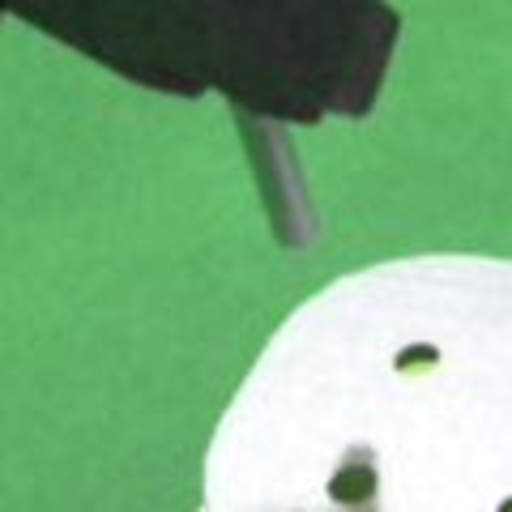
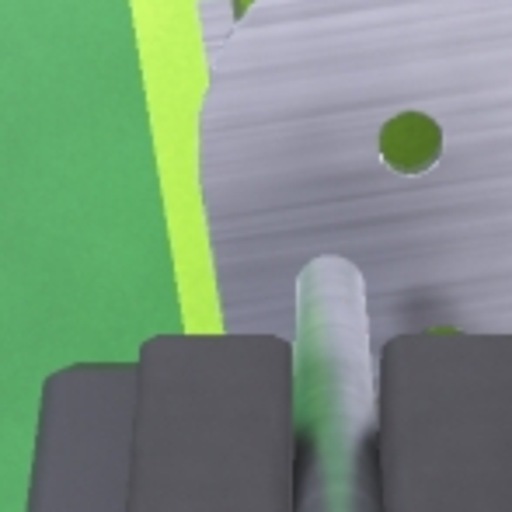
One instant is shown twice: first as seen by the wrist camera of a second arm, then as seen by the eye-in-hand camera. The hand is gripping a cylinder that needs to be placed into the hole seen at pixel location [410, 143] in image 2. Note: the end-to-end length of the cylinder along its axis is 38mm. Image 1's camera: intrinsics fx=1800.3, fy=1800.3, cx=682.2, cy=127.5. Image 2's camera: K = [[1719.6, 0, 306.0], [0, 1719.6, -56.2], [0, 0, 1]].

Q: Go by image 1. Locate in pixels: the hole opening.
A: (417, 358)

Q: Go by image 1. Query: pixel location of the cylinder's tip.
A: (297, 232)

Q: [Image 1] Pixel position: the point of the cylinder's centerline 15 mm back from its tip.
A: (261, 126)

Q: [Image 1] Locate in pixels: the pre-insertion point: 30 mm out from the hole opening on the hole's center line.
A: (373, 153)

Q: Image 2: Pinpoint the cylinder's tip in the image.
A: (330, 288)

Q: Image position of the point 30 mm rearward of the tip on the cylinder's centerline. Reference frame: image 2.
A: (337, 484)

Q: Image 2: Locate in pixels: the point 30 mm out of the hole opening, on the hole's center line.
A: (440, 234)

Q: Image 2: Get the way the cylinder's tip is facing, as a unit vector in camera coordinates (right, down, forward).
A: [0.00, -0.17, 0.99]

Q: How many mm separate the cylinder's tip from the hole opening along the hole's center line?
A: 22.0 mm

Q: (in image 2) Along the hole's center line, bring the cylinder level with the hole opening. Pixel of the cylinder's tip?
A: (325, 213)

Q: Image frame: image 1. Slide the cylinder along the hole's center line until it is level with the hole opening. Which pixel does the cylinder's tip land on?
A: (334, 378)

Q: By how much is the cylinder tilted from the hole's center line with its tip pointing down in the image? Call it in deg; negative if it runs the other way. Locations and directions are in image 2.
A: -4.4

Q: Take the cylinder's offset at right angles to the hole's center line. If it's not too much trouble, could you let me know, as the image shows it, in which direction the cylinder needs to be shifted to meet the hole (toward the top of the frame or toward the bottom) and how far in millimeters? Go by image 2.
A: Toward the top of the frame, 6.0 mm

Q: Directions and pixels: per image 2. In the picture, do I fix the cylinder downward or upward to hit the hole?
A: Fix it upward in the picture.
